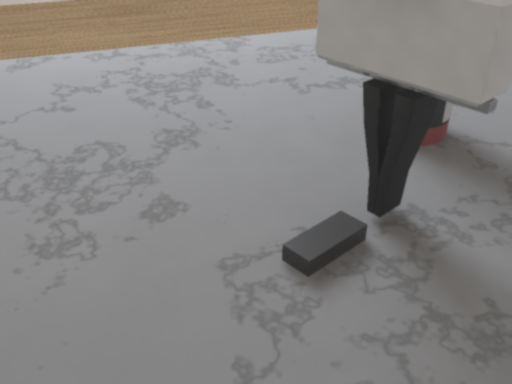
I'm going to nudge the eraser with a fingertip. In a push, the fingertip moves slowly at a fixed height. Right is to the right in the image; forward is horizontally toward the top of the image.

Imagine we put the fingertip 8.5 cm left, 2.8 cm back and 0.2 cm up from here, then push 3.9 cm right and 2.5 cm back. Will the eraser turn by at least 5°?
Yes.
